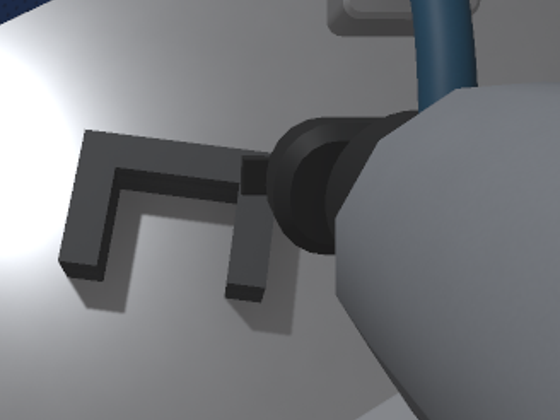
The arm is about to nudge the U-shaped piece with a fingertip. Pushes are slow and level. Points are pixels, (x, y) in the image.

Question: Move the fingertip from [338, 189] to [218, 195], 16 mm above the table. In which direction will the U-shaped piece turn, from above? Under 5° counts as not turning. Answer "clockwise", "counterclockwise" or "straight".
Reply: straight
